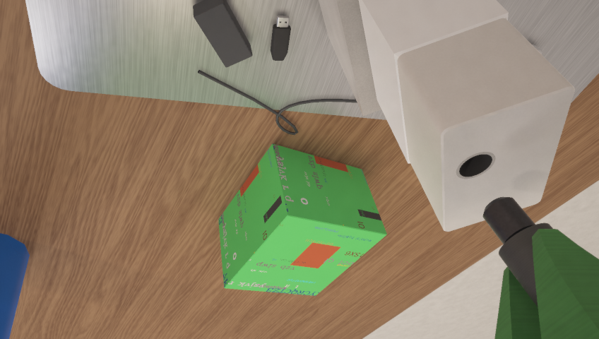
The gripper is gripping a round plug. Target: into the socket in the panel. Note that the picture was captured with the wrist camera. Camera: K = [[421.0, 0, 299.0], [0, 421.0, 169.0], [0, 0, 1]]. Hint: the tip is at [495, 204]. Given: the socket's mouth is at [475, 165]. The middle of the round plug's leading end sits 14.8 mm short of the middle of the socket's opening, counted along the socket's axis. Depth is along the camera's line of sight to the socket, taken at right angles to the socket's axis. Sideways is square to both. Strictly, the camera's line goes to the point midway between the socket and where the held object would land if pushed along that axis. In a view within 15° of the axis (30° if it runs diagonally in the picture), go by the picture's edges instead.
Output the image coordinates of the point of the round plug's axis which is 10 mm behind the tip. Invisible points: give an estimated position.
[515, 229]

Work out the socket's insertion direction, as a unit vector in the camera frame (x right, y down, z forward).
[-0.19, -0.74, 0.64]

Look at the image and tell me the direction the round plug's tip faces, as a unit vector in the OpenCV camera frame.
[-0.31, -0.70, 0.64]

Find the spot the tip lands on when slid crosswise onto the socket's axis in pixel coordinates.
[497, 200]

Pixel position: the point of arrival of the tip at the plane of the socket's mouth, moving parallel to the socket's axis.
[473, 169]

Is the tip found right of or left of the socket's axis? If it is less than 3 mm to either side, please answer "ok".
ok

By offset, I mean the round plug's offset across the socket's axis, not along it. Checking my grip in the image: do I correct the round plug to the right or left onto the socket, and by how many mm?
Right, 1.2 mm

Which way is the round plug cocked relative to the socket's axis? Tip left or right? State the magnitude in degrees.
7° left

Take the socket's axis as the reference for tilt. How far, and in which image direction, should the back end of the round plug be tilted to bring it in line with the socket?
7° to the left

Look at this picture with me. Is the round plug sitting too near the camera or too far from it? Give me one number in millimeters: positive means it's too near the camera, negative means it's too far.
-1.9 mm

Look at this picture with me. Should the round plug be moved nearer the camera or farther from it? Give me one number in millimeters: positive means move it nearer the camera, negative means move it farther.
+1.9 mm
